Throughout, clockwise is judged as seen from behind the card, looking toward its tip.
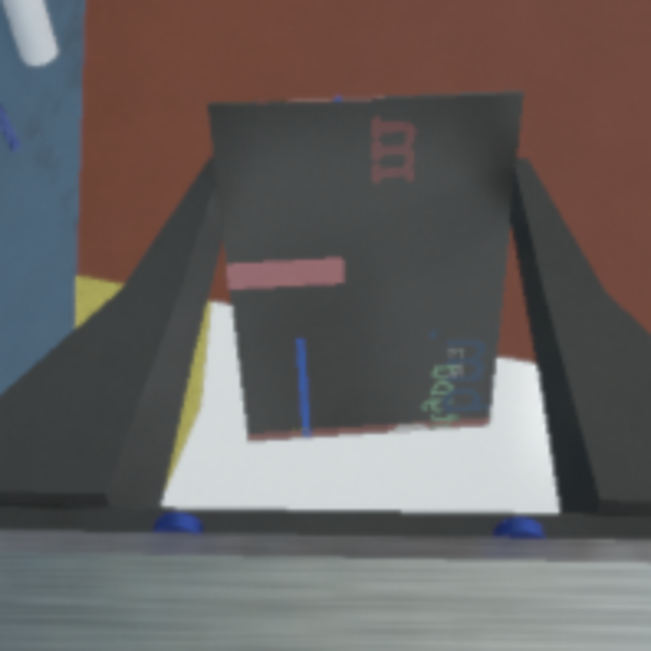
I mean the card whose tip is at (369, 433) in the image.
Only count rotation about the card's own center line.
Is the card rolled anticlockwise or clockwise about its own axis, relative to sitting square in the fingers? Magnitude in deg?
5 degrees anticlockwise
